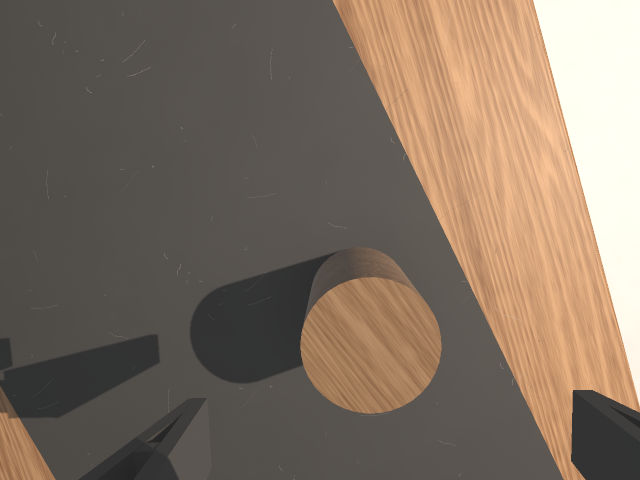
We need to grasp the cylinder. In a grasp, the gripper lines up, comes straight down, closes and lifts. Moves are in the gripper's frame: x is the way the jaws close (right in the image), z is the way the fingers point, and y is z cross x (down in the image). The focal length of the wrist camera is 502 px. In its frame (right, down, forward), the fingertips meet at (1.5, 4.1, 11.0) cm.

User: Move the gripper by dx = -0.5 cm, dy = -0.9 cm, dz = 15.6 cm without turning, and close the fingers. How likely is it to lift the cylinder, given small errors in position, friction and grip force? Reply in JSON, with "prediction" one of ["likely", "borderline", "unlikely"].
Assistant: {"prediction": "borderline"}

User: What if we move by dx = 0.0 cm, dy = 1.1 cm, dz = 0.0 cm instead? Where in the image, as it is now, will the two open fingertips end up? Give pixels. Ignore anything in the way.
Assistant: (212, 479) and (570, 473)

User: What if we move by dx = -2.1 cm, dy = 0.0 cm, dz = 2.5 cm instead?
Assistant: (154, 388) and (446, 382)

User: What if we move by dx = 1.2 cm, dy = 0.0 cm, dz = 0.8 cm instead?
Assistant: (268, 415) and (608, 408)

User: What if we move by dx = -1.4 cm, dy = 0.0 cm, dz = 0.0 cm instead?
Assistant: (146, 433) and (505, 427)

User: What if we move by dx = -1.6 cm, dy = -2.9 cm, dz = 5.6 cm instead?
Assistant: (197, 264) and (440, 256)
